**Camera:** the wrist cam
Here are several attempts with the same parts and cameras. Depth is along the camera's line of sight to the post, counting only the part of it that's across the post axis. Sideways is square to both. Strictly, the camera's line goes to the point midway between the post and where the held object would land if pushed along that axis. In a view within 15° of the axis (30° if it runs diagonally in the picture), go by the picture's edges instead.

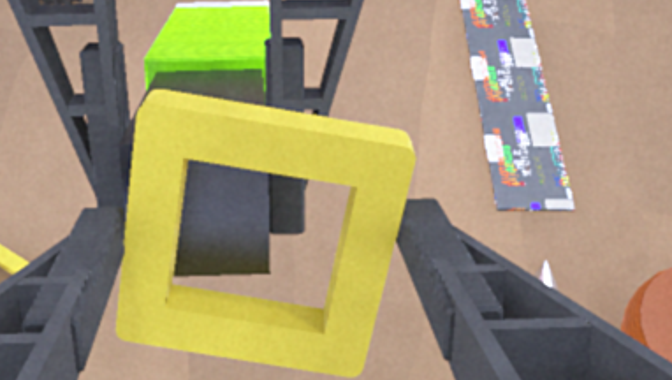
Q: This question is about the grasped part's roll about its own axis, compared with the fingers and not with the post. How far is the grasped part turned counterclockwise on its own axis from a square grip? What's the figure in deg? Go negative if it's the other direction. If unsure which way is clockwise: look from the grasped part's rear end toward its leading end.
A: -10
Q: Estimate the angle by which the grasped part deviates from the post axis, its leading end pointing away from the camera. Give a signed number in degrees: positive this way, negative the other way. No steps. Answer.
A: -3
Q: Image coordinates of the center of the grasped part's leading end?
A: (259, 228)
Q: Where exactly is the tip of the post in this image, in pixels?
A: (197, 211)

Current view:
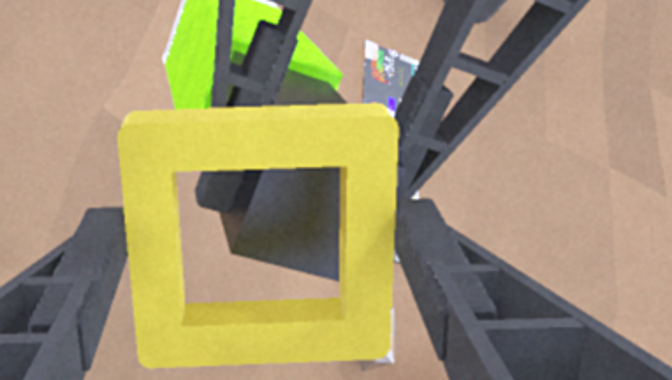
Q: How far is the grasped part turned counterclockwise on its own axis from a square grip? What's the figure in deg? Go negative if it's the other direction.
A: 0
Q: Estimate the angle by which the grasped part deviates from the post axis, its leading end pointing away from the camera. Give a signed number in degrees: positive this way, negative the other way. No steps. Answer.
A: 6
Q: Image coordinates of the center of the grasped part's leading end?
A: (260, 229)
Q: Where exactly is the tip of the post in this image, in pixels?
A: (318, 211)

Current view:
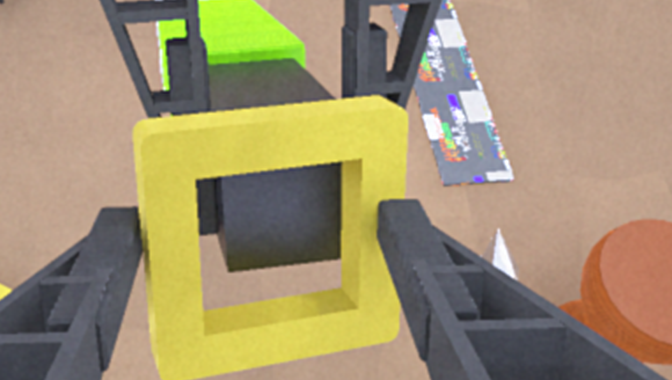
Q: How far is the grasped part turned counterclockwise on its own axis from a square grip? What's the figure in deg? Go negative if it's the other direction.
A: 0
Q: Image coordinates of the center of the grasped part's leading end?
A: (267, 228)
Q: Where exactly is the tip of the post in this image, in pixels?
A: (294, 200)
